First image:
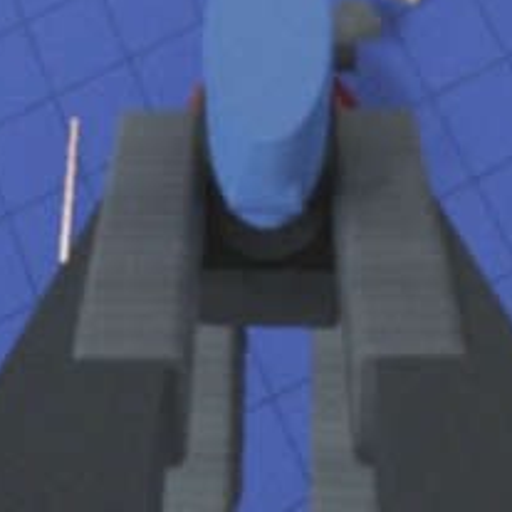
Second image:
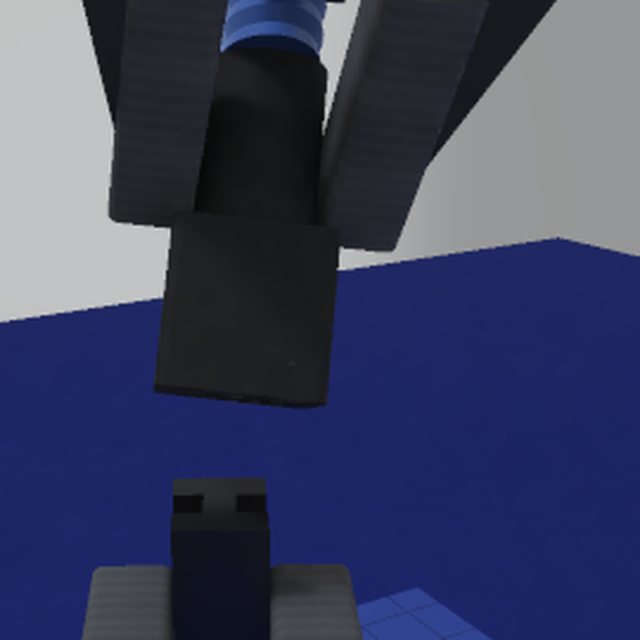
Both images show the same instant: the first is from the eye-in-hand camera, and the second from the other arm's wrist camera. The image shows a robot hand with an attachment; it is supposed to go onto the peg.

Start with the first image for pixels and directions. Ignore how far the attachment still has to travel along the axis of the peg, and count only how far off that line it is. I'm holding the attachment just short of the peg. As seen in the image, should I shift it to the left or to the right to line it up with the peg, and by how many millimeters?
To the left, 2.1 mm
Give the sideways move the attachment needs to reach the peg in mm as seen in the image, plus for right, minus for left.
-2.1 mm
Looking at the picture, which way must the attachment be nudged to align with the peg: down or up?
Down
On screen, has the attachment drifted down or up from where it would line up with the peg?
Up
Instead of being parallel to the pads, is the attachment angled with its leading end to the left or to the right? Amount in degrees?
0°
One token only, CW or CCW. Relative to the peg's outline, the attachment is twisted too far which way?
CCW
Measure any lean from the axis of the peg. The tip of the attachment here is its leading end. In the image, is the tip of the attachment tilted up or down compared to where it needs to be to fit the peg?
down
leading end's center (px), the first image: (267, 252)
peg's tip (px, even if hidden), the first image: (265, 261)
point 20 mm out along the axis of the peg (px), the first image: (243, 285)
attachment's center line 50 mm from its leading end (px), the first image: (268, 79)
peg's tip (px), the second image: (219, 503)
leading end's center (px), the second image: (234, 398)
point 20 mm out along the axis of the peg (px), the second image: (217, 358)
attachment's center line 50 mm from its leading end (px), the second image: (272, 20)
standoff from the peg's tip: 12.9 mm
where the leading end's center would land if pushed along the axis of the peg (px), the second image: (235, 489)
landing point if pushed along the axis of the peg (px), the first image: (279, 238)
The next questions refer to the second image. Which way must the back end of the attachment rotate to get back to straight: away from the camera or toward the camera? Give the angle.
Toward the camera, 30°
